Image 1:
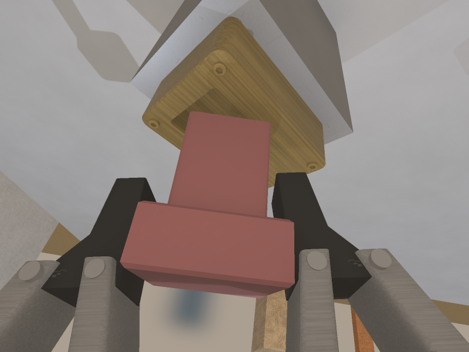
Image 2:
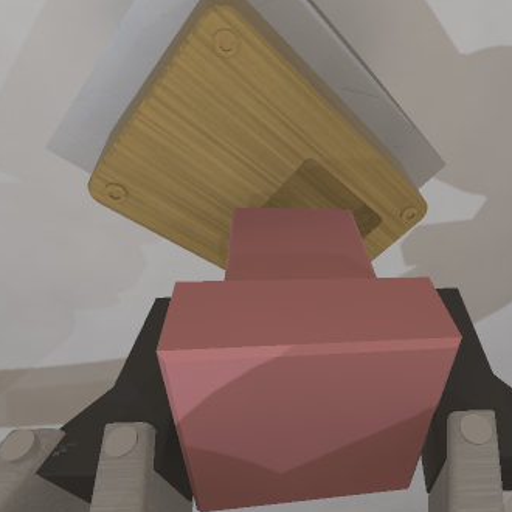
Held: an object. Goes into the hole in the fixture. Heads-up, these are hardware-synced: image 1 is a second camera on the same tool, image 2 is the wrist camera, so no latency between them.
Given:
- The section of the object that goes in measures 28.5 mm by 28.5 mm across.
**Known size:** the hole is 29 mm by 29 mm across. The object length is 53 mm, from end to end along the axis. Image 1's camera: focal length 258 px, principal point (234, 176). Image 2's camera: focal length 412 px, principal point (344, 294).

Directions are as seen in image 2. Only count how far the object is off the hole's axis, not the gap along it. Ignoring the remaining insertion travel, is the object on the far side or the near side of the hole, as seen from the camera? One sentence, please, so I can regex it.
It is on the far side.

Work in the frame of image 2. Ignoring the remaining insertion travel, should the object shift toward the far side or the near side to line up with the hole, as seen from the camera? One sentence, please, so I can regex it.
It should shift toward the near side.

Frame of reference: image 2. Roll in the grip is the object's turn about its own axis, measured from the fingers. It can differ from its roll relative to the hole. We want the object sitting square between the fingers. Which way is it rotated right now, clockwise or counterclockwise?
Right now it's rotated clockwise, by 6°.

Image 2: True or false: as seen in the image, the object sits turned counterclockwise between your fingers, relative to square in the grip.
False

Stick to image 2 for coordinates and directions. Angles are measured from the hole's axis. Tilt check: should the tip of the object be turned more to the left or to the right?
left

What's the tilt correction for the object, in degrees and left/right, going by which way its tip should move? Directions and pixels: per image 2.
2° left

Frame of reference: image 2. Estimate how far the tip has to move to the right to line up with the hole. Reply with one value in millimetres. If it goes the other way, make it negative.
7

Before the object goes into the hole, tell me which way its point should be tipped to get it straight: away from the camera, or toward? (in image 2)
Toward

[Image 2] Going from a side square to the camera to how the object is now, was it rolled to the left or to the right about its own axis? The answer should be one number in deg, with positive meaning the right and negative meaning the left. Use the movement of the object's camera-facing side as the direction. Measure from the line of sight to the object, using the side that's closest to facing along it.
6

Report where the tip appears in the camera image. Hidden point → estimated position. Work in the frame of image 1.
(227, 141)

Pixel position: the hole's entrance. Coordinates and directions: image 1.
(216, 128)

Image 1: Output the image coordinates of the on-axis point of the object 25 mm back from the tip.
(219, 199)

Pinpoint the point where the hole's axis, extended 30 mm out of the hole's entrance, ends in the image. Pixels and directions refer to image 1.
(200, 186)

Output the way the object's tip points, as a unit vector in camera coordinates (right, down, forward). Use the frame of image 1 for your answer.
[0.10, -0.87, 0.49]

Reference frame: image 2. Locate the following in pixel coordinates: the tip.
(293, 259)

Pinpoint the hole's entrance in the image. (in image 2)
(312, 227)

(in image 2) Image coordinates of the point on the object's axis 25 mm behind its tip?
(300, 323)

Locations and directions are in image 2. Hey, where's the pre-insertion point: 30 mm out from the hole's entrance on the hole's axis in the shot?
(332, 305)

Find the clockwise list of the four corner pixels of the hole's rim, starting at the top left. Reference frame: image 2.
(310, 155), (384, 220), (313, 282), (234, 234)

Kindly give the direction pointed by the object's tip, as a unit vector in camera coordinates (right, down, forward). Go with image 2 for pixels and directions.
[-0.16, -0.60, 0.78]

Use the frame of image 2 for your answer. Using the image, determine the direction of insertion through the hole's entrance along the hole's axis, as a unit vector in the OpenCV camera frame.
[-0.21, -0.69, 0.69]

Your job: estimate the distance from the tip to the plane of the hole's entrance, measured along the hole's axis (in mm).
9

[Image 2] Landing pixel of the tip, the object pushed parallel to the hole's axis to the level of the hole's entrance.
(289, 238)

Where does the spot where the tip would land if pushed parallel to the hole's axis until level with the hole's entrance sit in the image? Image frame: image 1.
(231, 125)
